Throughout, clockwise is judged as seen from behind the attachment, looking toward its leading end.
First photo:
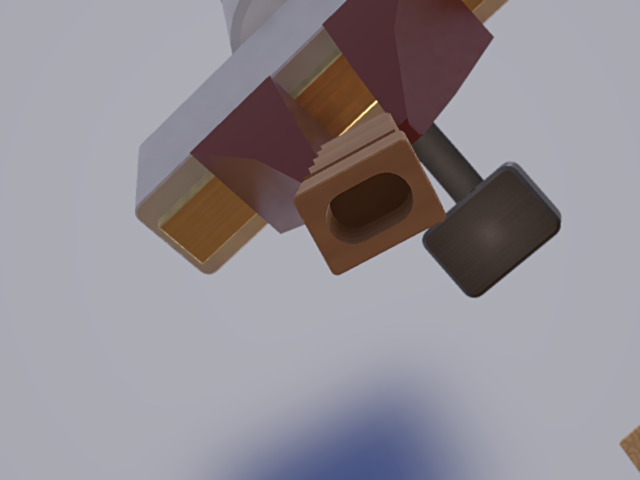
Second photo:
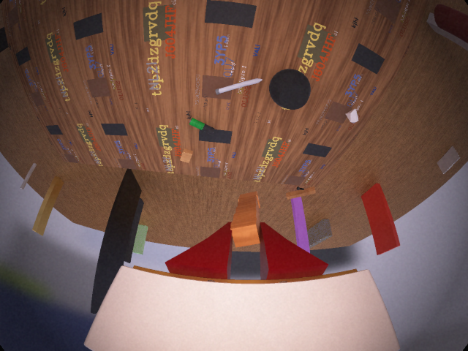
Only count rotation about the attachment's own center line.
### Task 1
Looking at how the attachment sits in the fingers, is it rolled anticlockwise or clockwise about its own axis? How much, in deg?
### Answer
15° anticlockwise
